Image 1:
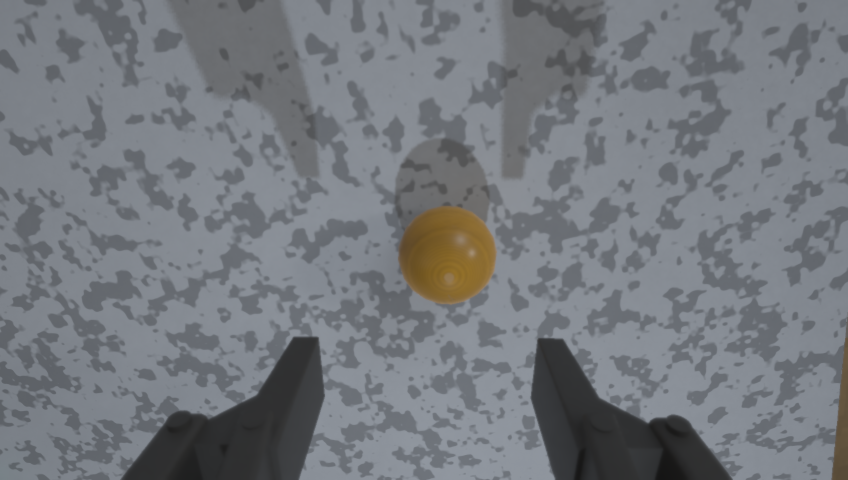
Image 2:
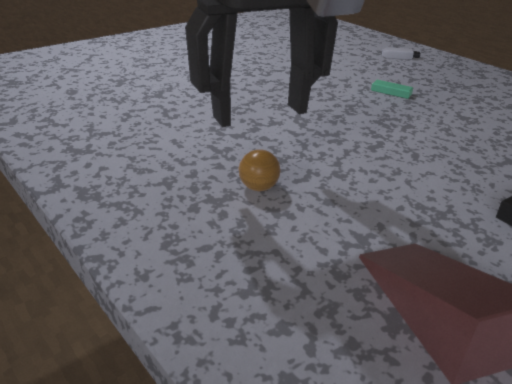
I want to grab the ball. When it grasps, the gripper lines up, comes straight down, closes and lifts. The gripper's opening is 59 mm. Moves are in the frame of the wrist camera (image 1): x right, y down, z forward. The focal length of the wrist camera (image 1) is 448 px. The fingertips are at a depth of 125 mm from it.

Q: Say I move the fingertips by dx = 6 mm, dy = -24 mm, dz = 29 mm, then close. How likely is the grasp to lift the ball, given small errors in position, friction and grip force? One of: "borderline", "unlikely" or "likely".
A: borderline
